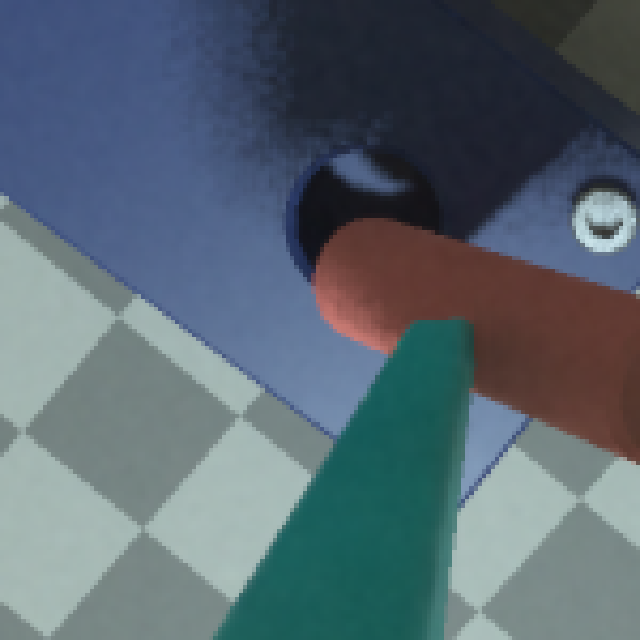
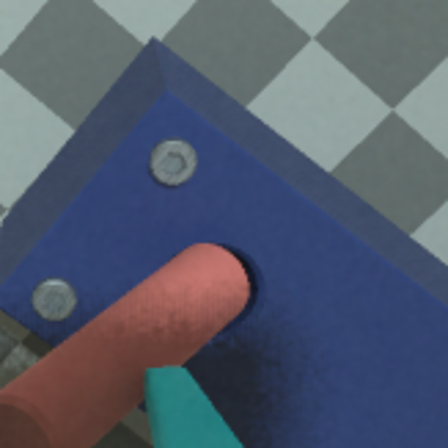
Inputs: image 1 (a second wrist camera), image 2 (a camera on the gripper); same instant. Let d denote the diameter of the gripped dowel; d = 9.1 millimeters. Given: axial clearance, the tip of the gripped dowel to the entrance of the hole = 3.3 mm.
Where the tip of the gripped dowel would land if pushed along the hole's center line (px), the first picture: [369, 266]
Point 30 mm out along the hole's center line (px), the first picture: [327, 329]
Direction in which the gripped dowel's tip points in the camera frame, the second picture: [0.59, -0.35, 0.72]
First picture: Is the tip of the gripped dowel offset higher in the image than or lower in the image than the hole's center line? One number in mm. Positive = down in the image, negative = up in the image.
3.2
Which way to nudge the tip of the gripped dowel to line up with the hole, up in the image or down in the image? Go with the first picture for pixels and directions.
Up
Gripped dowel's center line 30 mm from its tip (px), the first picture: [591, 360]
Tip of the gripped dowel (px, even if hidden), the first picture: [365, 277]
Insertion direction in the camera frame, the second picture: [0.09, -0.38, 0.92]
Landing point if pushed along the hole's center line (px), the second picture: [210, 268]
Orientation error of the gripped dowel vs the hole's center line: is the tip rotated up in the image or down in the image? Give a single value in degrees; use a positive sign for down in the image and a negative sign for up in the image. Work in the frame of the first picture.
2.2
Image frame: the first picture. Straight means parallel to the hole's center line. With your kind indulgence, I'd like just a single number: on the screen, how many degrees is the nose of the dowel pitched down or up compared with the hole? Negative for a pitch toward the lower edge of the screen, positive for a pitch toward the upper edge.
-2.2°
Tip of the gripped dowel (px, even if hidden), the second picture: [213, 280]
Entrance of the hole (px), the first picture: [367, 224]
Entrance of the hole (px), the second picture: [209, 293]
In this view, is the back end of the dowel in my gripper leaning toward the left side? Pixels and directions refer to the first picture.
No
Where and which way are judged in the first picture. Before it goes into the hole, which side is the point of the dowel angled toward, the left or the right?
It's angled toward the left.
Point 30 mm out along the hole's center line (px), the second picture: [240, 431]
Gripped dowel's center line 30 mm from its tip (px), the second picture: [68, 400]
